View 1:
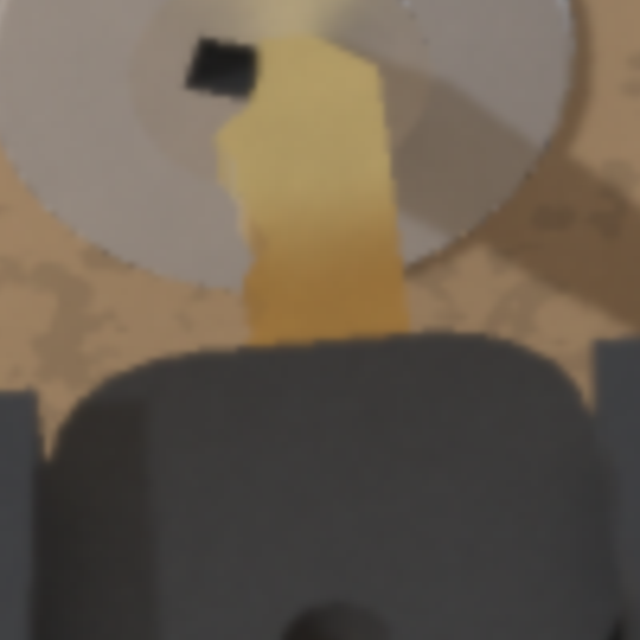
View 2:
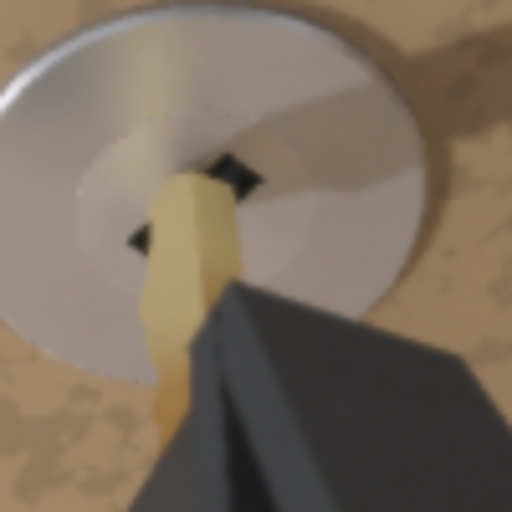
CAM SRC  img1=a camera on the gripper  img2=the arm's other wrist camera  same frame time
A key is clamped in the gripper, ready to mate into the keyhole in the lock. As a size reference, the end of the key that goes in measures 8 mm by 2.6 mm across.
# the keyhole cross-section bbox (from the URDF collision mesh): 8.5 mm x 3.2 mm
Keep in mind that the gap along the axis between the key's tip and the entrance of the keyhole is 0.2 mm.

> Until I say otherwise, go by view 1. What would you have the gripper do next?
Swing the key's tail end 2.6° away from the viewer, pivoting on its tip. Turn it 18.9° clockwise, as seen from its tail end. Shift the key 1.2 mm away from the viewer. Then slide it straight in.
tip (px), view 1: (287, 59)
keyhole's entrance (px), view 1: (280, 78)
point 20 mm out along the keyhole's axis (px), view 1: (300, 378)
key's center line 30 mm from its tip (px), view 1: (325, 510)
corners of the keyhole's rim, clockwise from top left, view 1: (199, 35), (378, 68), (359, 119), (182, 88)
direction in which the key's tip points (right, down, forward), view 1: [0.00, -0.51, 0.86]
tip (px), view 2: (179, 201)
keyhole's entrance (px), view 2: (194, 210)
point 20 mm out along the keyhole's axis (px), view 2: (230, 443)
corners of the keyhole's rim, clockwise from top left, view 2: (124, 241), (227, 150), (266, 179), (163, 269)
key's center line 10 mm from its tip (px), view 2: (188, 308)
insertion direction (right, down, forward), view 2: [-0.04, -0.53, 0.85]
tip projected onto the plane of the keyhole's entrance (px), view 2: (178, 199)
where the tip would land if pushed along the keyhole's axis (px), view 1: (287, 56)

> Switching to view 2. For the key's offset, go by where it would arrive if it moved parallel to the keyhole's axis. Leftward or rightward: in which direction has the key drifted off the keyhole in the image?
Leftward

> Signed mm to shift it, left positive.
-0.8 mm

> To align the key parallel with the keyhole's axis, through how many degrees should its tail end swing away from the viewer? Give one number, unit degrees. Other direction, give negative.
1.8

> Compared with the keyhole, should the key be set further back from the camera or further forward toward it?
Further back

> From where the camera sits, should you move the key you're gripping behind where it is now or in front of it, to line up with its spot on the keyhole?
Behind
